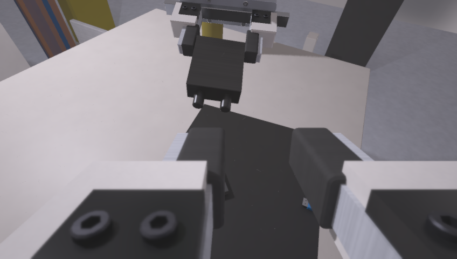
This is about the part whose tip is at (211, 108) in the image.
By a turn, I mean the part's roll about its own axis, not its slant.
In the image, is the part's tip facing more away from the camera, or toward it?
Toward
